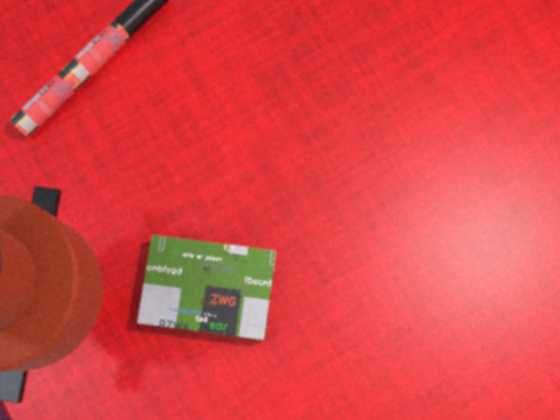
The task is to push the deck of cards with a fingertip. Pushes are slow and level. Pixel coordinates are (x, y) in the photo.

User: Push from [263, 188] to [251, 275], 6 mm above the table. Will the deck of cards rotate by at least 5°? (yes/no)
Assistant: yes
